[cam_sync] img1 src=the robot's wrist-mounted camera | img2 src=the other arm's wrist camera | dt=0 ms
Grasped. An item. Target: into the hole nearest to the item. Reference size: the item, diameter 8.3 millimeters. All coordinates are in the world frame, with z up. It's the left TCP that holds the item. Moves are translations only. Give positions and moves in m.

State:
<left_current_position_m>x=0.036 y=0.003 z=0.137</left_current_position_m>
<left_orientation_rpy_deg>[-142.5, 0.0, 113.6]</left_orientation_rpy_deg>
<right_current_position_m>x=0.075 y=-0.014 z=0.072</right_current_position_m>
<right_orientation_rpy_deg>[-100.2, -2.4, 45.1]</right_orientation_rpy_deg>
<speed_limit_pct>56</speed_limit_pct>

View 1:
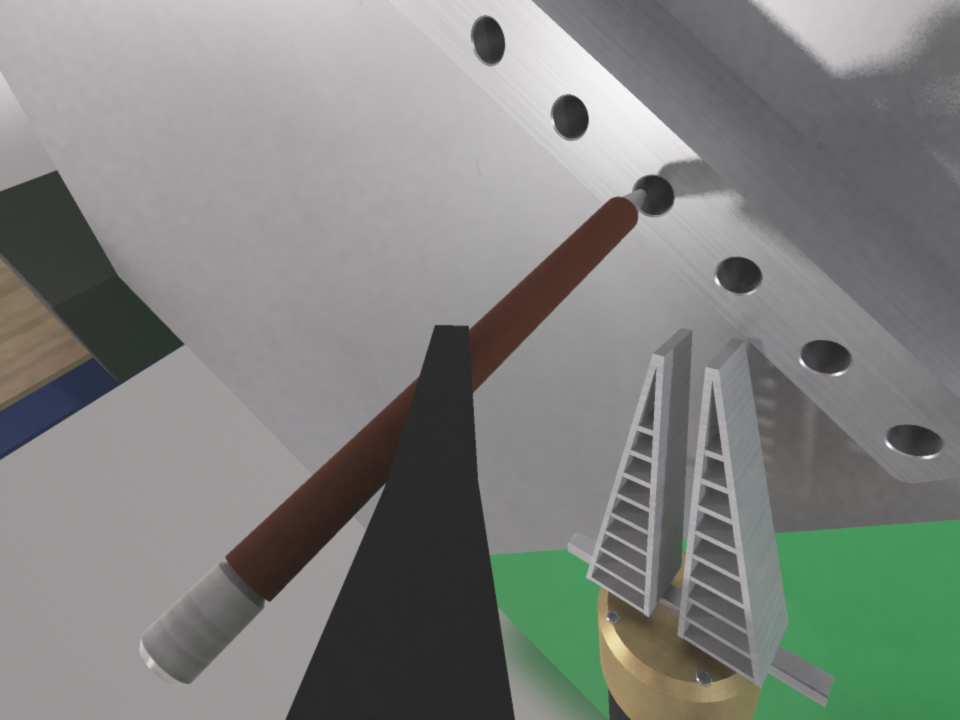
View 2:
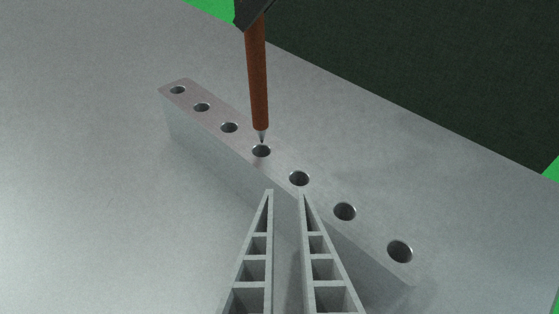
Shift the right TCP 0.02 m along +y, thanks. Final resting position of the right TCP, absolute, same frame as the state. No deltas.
x=0.075 y=0.006 z=0.072
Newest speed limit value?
56%
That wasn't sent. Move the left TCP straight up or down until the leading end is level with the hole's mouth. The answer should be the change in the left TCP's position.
x=0.000 y=0.000 z=-0.003
